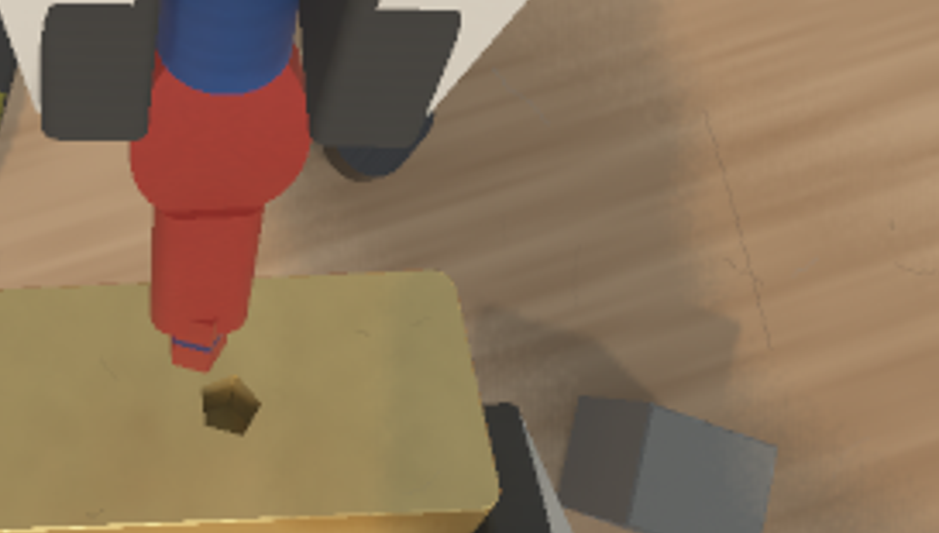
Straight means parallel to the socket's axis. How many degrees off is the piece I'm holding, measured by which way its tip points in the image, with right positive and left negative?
2°
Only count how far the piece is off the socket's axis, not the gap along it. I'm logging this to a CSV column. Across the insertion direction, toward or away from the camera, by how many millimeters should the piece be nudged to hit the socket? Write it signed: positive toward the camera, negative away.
1.3
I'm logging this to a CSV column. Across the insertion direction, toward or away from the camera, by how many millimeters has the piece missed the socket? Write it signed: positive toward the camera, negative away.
-1.3
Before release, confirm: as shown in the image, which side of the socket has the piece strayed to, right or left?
Left
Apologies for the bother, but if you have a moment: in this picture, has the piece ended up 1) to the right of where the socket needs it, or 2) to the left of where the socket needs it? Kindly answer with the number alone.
2
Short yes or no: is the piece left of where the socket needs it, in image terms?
Yes
